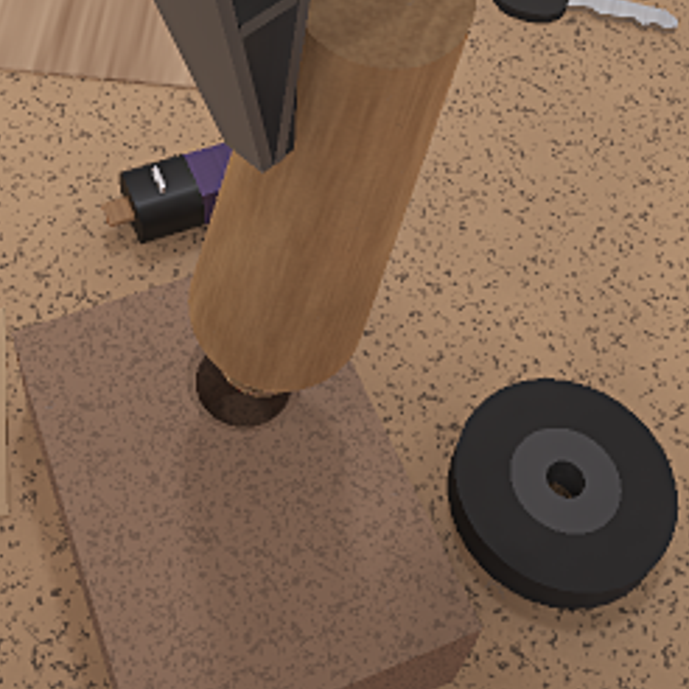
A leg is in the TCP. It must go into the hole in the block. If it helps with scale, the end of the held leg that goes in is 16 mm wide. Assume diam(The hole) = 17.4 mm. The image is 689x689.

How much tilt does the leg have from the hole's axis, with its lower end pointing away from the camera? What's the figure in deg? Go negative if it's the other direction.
+9
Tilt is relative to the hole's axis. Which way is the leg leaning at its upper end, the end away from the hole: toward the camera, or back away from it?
Toward the camera
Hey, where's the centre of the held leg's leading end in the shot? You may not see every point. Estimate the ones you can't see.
(260, 353)
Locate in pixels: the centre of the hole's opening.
(244, 377)
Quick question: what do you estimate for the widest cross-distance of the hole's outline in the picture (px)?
97
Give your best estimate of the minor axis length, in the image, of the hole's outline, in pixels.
88
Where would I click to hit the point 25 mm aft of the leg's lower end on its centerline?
(278, 301)
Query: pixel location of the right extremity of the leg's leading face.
(302, 358)
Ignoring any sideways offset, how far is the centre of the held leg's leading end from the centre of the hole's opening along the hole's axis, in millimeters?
9.3 mm
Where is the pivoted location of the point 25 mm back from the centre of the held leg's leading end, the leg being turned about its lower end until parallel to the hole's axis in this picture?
(267, 276)
